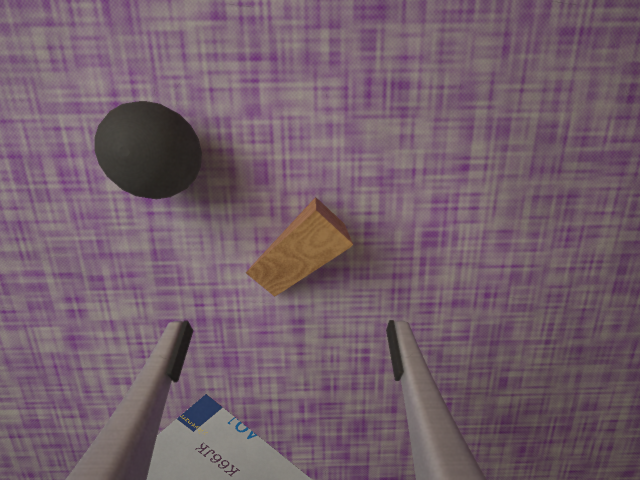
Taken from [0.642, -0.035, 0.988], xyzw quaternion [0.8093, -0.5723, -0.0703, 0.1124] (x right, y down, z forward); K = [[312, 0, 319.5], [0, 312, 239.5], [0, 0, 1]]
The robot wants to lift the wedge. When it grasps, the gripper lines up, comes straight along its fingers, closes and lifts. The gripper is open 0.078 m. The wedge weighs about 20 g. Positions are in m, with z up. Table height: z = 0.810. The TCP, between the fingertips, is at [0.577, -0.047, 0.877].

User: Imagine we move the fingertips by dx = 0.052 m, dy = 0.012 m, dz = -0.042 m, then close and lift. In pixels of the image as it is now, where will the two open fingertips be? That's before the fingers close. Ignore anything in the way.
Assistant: [226, 181] and [387, 181]

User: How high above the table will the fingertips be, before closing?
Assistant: 0.024 m

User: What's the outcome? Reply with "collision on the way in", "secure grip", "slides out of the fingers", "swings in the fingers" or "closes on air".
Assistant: slides out of the fingers

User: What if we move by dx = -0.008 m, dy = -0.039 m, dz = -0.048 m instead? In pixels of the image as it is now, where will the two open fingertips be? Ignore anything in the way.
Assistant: [288, 312] and [426, 312]

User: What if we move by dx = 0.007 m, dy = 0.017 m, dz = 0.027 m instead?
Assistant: [107, 338] and [365, 337]
